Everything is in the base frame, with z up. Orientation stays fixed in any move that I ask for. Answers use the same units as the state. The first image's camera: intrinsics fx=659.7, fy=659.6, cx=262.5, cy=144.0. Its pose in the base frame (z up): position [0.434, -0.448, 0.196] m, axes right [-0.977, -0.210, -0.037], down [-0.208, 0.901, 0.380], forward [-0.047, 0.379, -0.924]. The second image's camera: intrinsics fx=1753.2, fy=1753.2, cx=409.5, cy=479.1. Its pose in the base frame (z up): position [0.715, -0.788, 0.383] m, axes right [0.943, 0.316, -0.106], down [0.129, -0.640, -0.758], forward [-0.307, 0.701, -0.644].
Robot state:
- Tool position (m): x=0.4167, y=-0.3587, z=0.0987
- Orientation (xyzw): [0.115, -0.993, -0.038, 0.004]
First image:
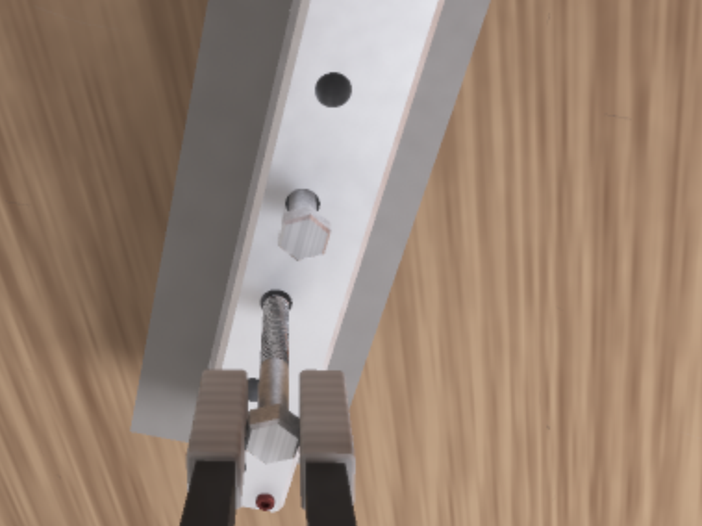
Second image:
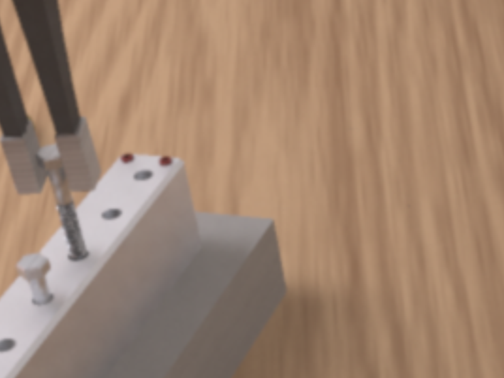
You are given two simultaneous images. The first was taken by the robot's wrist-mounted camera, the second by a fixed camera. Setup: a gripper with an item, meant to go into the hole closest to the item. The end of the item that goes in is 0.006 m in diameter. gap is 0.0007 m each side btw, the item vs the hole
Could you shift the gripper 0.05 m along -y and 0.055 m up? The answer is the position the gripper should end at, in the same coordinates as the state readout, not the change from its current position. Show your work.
Now at x=0.4167, y=-0.3587, z=0.0987
Move by x=0.0000, y=-0.0500, z=0.0550
x: 0.4167 + 0.0000 = 0.4167
y: -0.3587 - 0.0500 = -0.4087
z: 0.0987 + 0.0550 = 0.1537
Final answer: x=0.4167, y=-0.4087, z=0.1537

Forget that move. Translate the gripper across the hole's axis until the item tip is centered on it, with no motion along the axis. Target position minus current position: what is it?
x=0.0001, y=-0.0005, z=0.0000
